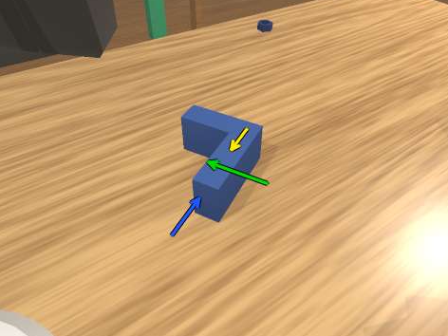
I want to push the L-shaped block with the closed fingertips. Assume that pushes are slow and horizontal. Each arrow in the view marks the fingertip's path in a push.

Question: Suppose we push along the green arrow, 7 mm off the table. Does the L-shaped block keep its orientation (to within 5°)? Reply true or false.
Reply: false
